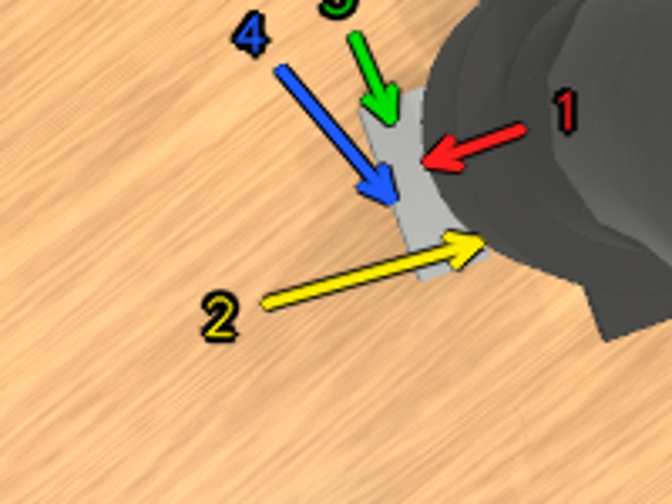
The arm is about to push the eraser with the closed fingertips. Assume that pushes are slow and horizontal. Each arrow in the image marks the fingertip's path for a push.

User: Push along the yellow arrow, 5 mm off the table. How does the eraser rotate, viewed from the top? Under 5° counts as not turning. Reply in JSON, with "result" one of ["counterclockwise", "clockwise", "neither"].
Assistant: {"result": "counterclockwise"}

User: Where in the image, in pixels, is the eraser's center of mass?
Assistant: (422, 183)

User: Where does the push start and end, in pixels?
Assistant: From (266, 303) to (477, 243)
